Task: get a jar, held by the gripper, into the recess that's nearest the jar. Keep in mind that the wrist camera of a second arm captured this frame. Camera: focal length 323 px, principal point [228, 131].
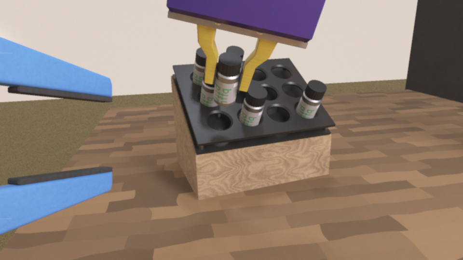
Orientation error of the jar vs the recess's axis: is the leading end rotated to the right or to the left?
Right

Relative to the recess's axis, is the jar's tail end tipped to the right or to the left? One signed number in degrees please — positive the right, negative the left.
-2
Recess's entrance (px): [219, 120]
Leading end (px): [224, 100]
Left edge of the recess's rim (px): [207, 117]
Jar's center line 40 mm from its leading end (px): [229, 66]
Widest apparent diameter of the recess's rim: 24 px
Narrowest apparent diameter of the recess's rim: 17 px
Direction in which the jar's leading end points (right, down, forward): [-0.12, 0.67, 0.73]
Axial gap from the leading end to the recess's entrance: 27.6 mm
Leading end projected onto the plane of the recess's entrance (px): [220, 119]
